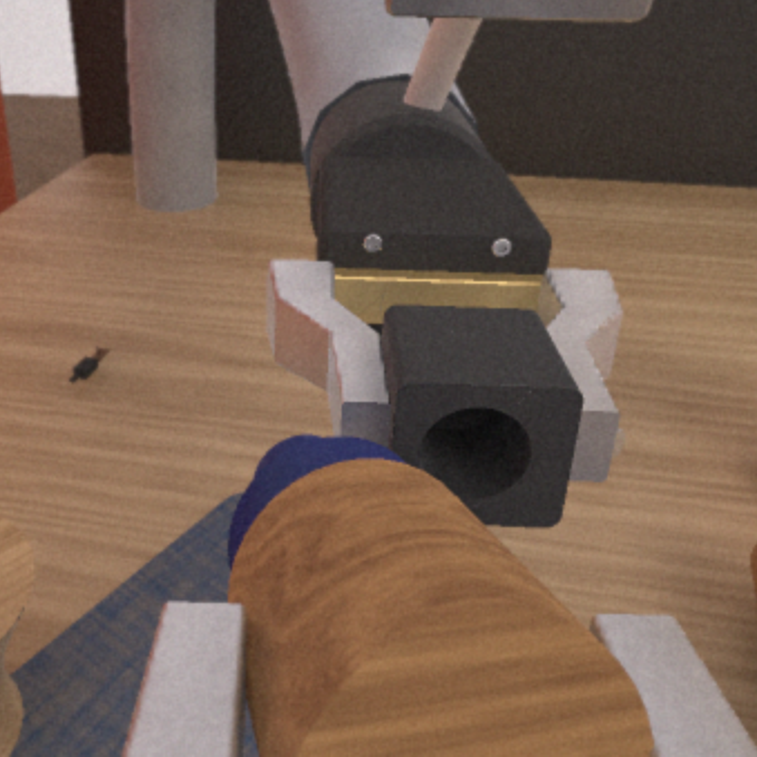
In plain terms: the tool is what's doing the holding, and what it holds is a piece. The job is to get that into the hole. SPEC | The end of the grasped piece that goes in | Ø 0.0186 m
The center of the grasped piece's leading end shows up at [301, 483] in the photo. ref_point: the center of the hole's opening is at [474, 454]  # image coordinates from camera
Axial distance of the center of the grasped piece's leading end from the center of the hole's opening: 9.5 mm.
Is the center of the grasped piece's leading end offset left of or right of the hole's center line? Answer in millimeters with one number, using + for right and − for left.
-32

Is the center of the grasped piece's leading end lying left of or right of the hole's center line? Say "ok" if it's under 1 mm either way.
Left

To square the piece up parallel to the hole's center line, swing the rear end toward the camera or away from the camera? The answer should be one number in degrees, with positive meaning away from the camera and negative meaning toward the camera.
15

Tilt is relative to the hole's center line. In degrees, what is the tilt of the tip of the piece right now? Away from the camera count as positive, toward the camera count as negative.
+15°

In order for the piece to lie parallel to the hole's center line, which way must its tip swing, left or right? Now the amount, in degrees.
16° right

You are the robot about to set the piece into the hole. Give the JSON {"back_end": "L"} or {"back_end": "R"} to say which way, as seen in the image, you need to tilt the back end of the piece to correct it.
{"back_end": "L"}

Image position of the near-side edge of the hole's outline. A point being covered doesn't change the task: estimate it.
[471, 407]

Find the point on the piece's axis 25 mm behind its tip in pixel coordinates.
[338, 549]

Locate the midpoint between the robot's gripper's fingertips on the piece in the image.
[413, 663]

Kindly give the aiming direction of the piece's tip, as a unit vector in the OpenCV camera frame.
[-0.19, -0.07, 0.98]

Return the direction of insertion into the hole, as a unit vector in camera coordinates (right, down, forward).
[0.05, -0.37, 0.93]

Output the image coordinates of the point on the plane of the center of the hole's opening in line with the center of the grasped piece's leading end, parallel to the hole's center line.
[302, 449]
